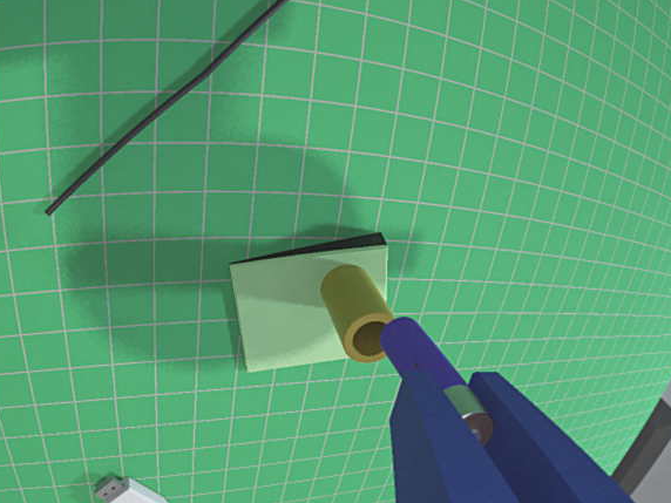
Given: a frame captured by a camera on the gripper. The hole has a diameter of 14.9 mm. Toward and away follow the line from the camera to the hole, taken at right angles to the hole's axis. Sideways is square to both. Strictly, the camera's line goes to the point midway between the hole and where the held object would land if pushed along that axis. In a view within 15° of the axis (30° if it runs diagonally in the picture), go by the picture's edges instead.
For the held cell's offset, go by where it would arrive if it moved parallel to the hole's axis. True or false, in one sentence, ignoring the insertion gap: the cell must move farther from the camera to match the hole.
True, it must move farther from the camera.

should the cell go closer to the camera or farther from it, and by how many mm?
farther from the camera, 6.4 mm

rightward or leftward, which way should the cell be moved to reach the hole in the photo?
leftward

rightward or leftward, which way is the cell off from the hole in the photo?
rightward

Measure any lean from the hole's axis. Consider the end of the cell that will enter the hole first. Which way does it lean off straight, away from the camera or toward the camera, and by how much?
Away from the camera, 4°

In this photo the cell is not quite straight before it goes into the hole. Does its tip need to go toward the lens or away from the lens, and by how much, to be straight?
Toward the lens, 4°

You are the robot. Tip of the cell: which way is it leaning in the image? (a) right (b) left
b

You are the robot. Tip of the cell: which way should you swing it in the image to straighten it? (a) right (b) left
a
